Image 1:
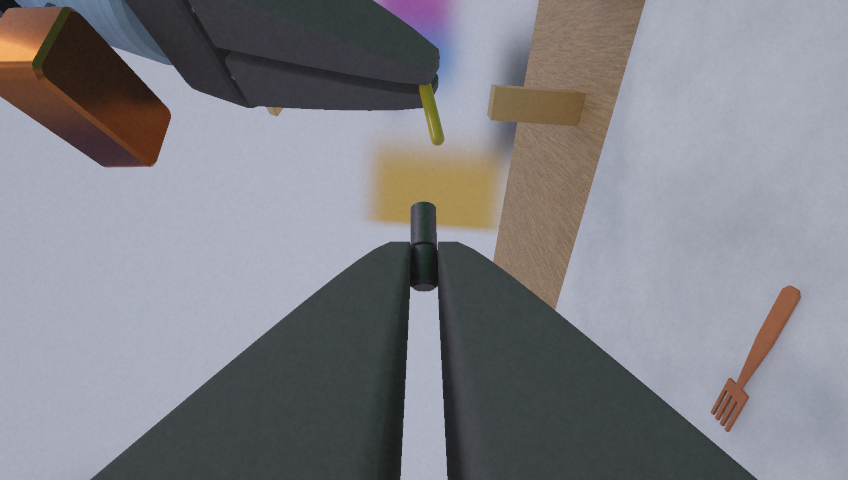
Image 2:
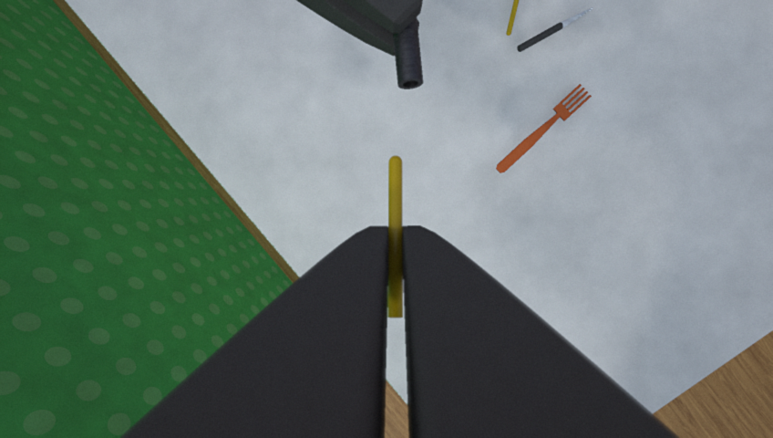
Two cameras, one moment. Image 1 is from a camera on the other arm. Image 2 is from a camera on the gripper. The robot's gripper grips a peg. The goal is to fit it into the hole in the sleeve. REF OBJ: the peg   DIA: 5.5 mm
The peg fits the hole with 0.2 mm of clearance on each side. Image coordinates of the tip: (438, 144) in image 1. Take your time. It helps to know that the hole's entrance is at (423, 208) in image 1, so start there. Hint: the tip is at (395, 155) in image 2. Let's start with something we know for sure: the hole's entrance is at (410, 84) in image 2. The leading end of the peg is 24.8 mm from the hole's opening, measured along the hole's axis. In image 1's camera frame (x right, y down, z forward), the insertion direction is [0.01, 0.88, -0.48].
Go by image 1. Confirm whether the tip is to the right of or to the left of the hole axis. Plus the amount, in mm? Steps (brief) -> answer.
Tip at (438, 144), hole at (423, 208)
Gap along the axis ≈ 24.8 mm
Pushed straight in, it lands at (440, 196)
Its miss has a component of 17.9 px right
Scale that way ≈ 2.71 px/mm
Offset = 17.9 / 2.71 = 6.6 mm
Final answer: right, 6.6 mm
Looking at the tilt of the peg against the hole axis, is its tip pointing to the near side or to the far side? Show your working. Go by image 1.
Tip at (438, 144)
30 mm back along its center line: (425, 87)
If it were straight, that would be at (436, 91)
The difference has a component of 6.1 px to the near side
At about 1.98 px/mm, that's 6.1 / 1.98 = 3.1 mm
Its tail end leans asin(3.1 / 30) = 6° that way, so its tip points to the far side
Final answer: far side
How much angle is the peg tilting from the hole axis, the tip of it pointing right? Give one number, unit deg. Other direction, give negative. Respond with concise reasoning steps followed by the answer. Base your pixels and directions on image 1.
Tip at (438, 144)
30 mm back along its center line: (425, 87)
If it were straight, that would be at (436, 91)
The difference has a component of 11.5 px left
At about 2.34 px/mm, that's 11.5 / 2.34 = 4.9 mm
Its tail end leans asin(4.9 / 30) = 9° that way, so its tip points right
Final answer: 9
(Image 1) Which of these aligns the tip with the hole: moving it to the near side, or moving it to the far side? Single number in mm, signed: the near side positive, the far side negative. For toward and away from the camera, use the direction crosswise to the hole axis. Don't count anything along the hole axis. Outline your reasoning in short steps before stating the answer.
Image 1: tip at (438, 144), hole at (423, 208)
Image 2: tip at (395, 155), hole at (410, 84)
Let g be the gap along the axis, d the offset away from image 1's camera, and s the offset to the right in image 1
s ≈ 6.6 mm
In image 1 it looks 25.1 mm out along the axis: 0.83 g - 0.55 d + 0.02 s = 25.1
In image 2 it looks -8.6 mm across the axis (right is positive): 0.99 d - 0.13 s = -8.6
Solving: g = 24.9 mm, d = -7.8 mm
Final answer: -7.8
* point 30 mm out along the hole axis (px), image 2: (418, 164)
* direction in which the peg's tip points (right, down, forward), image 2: [0.00, -0.99, 0.17]
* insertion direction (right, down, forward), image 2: [-0.10, -1.00, 0.00]
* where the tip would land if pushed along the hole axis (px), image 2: (389, 92)
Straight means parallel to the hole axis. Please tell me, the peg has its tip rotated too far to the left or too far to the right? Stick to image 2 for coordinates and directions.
Too far to the right.
